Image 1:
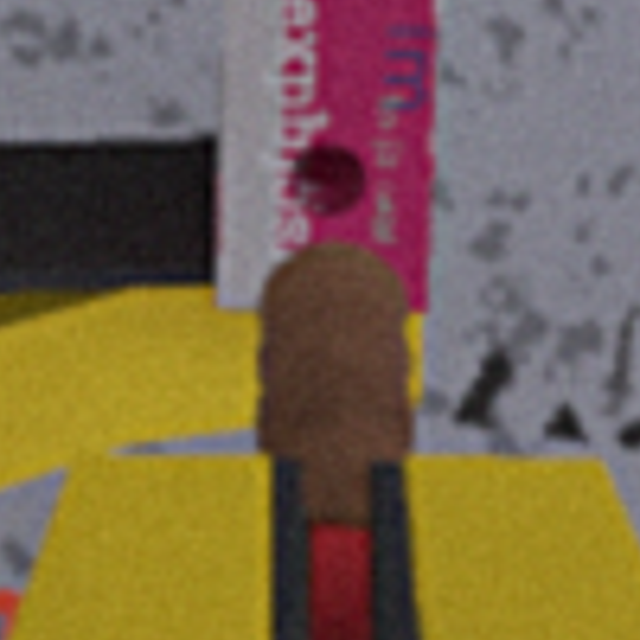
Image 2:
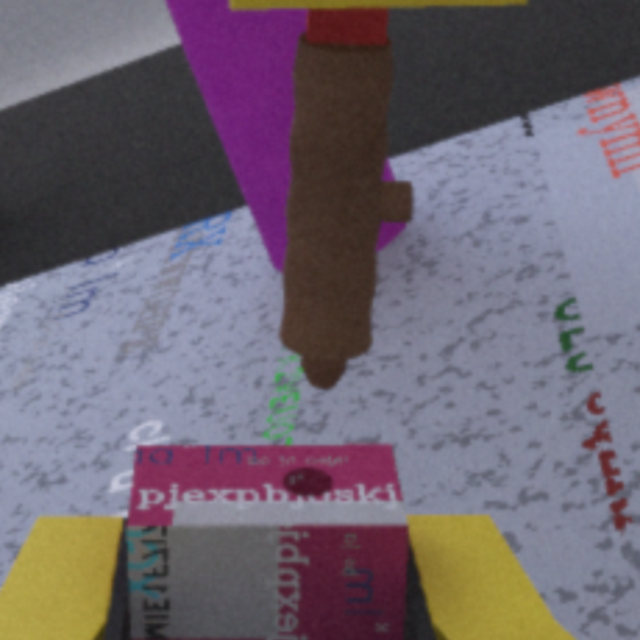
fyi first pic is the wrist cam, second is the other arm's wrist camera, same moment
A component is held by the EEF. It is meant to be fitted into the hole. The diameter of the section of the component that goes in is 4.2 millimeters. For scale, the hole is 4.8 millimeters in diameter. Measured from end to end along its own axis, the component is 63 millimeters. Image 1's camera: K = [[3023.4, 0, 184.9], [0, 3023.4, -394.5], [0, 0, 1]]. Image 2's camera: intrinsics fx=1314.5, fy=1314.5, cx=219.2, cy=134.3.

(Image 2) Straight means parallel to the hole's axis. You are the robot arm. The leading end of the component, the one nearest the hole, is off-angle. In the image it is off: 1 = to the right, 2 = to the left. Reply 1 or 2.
2

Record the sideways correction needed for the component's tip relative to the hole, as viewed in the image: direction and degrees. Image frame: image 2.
Right, 2°

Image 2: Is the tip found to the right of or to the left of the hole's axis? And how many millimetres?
1.2 mm right

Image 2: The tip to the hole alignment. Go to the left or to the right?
Left

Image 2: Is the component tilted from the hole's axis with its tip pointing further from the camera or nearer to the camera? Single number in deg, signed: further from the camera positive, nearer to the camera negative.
1
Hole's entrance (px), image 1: (327, 179)
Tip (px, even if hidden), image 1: (332, 272)
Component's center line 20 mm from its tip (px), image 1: (335, 452)
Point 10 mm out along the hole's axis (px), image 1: (331, 248)
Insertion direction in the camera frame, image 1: [0.02, -0.20, 0.98]
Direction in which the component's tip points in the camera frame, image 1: [0.04, -0.24, 0.97]
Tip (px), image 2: (322, 382)
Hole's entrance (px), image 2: (307, 482)
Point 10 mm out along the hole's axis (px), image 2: (309, 389)
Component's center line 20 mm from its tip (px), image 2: (336, 180)
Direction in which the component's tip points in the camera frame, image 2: [-0.03, 0.93, 0.35]
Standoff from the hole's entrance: 10.7 mm
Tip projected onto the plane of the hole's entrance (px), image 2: (320, 481)
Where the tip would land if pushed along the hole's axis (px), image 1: (327, 198)

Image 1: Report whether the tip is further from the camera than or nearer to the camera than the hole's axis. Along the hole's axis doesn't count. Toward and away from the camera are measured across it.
Further
